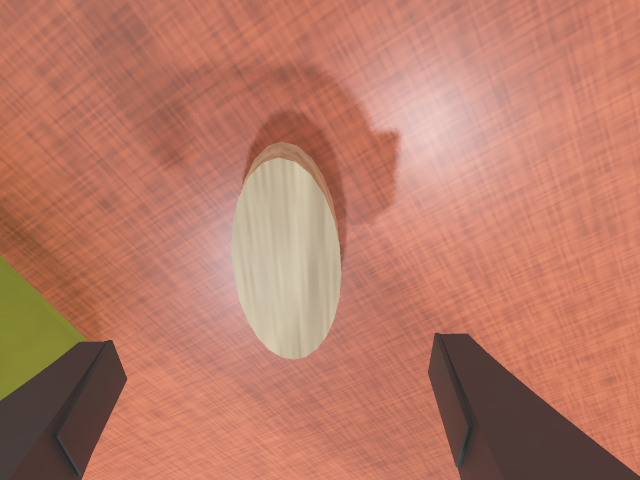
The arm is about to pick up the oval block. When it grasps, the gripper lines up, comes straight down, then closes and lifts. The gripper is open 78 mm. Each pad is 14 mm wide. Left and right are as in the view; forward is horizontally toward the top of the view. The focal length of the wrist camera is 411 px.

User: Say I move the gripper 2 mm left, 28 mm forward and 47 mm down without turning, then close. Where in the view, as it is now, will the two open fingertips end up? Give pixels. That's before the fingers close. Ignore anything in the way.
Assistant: (150, 181) and (400, 175)

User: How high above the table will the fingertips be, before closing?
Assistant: 7 mm

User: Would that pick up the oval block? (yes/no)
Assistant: yes

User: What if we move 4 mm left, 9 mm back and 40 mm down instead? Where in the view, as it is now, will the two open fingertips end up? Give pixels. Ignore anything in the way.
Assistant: (162, 289) and (388, 284)
